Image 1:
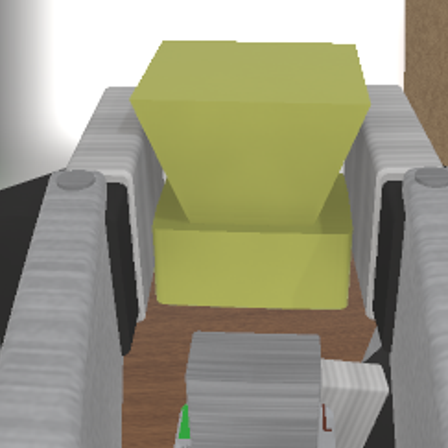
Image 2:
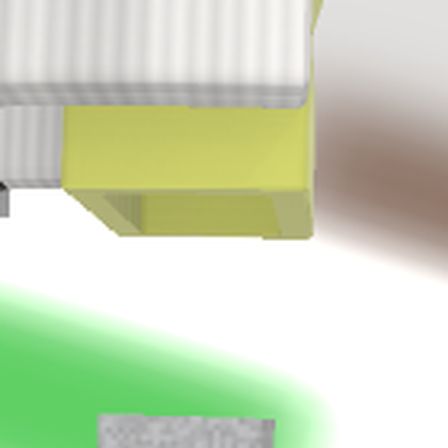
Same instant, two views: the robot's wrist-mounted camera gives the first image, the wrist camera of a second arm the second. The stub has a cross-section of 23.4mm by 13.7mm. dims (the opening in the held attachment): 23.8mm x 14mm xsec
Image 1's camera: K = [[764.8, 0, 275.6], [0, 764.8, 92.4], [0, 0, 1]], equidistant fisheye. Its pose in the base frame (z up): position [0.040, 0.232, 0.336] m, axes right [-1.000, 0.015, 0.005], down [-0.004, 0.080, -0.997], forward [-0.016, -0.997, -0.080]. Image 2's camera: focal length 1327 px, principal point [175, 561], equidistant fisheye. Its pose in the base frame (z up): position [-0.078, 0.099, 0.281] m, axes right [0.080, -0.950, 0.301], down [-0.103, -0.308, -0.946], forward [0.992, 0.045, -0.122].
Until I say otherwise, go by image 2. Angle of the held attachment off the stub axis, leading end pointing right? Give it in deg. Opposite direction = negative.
0

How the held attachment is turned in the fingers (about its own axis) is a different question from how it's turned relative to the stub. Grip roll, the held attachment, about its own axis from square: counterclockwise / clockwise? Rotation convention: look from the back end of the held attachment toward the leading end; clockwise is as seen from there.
clockwise

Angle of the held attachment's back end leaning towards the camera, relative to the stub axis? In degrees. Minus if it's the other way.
0
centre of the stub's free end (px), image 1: [254, 356]
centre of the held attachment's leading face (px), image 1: [254, 272]
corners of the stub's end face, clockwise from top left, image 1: [193, 331], [319, 334], [321, 383], [184, 379]
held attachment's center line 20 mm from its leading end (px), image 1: [254, 164]
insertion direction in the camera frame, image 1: [-0.01, 0.94, 0.35]
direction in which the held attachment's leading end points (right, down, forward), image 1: [-0.01, 0.94, 0.35]
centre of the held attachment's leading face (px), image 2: [199, 216]
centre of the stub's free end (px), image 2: [193, 417]
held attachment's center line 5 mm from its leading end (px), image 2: [200, 162]
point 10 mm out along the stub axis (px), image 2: [196, 306]
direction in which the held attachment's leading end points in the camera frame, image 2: [-0.03, 0.99, 0.11]
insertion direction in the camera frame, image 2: [-0.03, 0.99, 0.11]
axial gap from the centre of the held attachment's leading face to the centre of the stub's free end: 18.3 mm
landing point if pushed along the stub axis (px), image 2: [193, 417]
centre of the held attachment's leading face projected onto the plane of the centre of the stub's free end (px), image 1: [254, 356]

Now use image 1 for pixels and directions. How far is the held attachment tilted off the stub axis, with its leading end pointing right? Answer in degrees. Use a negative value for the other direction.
0
